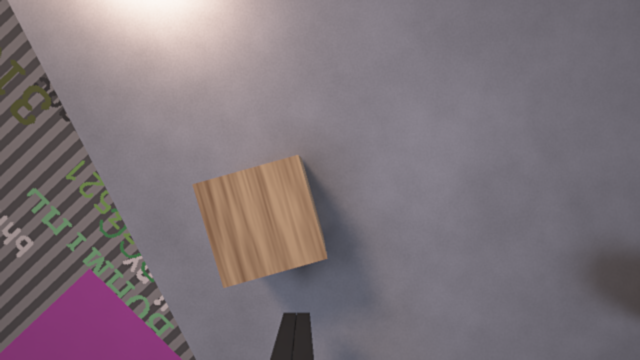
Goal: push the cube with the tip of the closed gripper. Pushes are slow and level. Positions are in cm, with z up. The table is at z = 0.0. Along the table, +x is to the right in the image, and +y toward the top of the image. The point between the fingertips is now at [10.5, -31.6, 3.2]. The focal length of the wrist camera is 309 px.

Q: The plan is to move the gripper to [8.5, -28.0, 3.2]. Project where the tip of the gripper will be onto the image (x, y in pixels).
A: [247, 238]

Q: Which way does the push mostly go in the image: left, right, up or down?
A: up

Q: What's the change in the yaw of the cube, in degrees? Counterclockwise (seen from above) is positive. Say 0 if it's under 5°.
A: -24

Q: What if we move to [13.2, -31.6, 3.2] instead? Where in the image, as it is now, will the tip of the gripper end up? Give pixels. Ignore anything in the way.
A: [361, 322]
